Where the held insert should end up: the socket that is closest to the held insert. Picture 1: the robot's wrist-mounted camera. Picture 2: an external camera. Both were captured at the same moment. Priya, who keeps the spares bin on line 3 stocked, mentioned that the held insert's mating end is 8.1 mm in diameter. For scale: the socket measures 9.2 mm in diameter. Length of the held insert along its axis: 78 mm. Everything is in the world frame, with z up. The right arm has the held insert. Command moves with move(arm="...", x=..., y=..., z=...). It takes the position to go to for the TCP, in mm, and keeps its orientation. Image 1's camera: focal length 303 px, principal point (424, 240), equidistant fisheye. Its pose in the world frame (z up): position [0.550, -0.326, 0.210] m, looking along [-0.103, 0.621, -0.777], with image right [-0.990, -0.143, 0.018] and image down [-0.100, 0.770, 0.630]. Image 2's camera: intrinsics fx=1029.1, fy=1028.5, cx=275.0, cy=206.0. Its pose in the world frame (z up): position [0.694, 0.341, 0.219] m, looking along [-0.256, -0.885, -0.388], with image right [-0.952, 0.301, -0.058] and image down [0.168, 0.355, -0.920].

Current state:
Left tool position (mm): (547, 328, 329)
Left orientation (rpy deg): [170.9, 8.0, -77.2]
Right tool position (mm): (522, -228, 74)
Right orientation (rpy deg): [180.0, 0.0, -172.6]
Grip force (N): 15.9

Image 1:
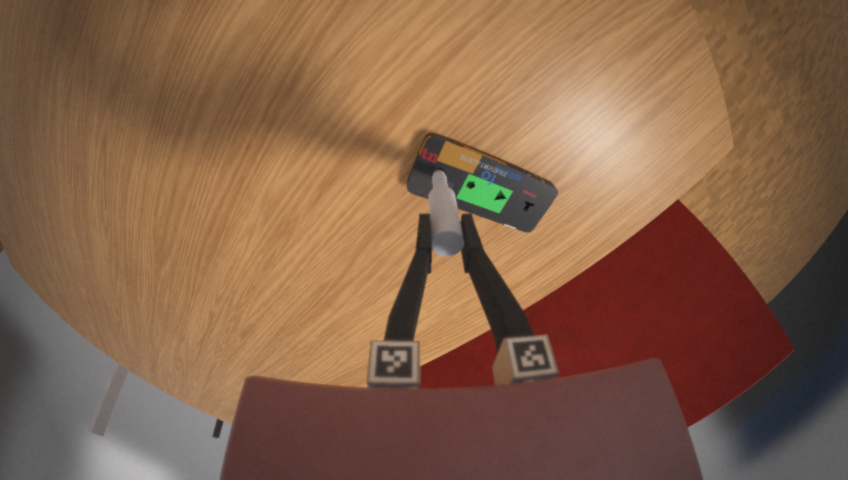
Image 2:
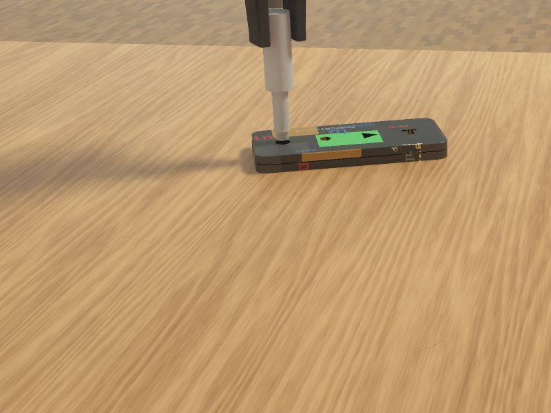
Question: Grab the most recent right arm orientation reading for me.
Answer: [180.0, 0.0, -172.6]
